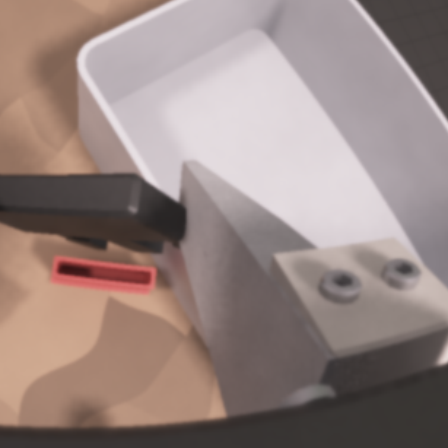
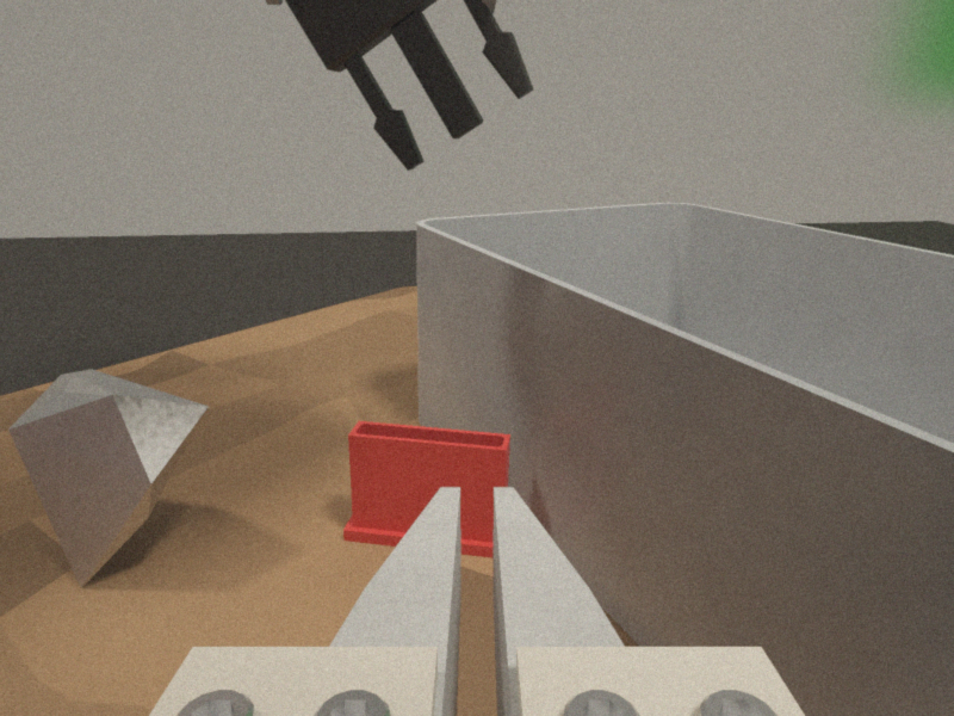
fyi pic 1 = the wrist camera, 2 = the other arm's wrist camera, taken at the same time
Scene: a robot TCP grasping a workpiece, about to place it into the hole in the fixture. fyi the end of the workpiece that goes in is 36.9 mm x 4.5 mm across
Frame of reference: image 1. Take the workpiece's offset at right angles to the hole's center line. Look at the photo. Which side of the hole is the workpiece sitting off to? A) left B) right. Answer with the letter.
B
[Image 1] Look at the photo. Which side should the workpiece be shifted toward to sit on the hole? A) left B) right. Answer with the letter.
A
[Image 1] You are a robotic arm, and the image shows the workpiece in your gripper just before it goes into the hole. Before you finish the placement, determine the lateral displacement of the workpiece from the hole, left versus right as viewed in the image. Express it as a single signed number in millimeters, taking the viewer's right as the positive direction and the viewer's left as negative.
+8.9 mm
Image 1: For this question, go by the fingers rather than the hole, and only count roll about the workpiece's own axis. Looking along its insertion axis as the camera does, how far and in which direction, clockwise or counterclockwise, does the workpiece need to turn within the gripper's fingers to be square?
It needs to turn 12.0° counterclockwise in the fingers.
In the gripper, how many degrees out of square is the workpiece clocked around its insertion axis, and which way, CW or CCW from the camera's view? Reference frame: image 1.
12.0° CW
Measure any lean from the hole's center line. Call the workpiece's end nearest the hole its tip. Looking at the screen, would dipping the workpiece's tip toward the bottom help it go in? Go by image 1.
No
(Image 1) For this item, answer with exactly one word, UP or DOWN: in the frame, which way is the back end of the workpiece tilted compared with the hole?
UP
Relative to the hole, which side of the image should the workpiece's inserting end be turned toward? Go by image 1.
Left
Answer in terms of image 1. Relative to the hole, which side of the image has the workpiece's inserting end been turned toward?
Right
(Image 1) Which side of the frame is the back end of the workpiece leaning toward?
Left
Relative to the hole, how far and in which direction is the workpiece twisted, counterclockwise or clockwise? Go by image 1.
It's twisted 1.5° clockwise.
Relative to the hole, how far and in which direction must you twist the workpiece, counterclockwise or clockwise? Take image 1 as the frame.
Twist it 1.5° counterclockwise.
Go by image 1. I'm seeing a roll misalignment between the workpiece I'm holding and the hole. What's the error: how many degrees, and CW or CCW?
1.5° CW
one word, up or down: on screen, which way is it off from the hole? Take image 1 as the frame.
up
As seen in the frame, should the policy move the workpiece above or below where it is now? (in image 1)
Below
